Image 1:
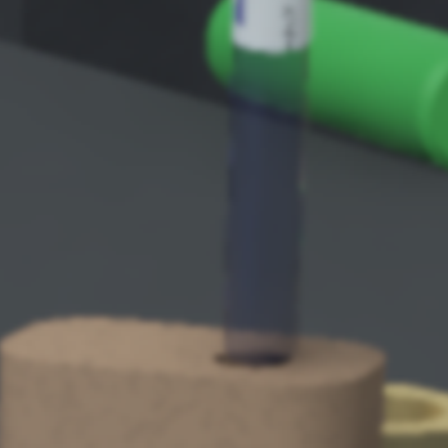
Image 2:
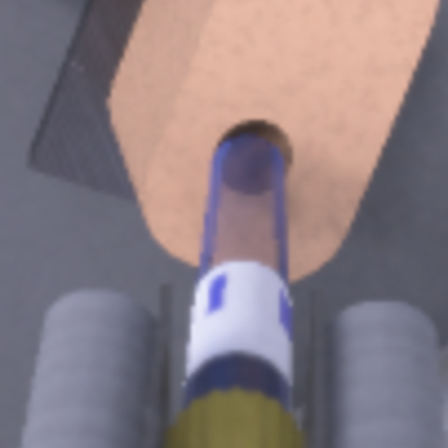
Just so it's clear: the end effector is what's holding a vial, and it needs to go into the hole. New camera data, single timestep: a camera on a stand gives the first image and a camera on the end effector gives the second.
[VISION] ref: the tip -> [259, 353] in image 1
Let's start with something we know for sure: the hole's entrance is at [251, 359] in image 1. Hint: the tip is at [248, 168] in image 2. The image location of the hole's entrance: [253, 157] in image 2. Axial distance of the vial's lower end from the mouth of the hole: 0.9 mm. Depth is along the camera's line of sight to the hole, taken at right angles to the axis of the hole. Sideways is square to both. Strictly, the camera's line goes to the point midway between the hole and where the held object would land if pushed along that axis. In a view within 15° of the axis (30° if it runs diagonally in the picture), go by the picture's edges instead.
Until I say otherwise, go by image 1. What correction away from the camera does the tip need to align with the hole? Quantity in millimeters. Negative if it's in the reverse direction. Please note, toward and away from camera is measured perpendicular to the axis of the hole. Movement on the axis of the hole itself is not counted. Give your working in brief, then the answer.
Image 1: tip at [259, 353], hole at [251, 359]
Image 2: tip at [248, 168], hole at [253, 157]
Let g be the gap along the axis, d the offset away from image 1's camera, and s the offset to the right in image 1
s ≈ 0.9 mm
In image 1 it looks 0.7 mm out along the axis: 0.97 g + 0.22 d = 0.7
In image 2 it looks -1.0 mm across the axis (right is positive): 0.85 d - 0.53 s = -1.0
Solving: g = 0.9 mm, d = -0.6 mm
Final answer: 0.6

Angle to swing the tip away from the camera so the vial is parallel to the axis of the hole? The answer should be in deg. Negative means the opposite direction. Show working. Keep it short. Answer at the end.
If it were straight, the vial would be seen about 77° from end-on
It's seen about 66° from end-on
Its back end leans 77 - 66 = 11° toward the camera, so its tip points away from the camera
Final answer: -11

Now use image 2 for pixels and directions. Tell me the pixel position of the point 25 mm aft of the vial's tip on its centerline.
[244, 255]

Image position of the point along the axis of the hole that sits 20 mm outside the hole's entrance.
[291, 223]

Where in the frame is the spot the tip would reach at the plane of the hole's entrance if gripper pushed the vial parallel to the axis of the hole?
[246, 165]

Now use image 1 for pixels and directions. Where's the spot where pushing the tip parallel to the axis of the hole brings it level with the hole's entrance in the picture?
[259, 361]
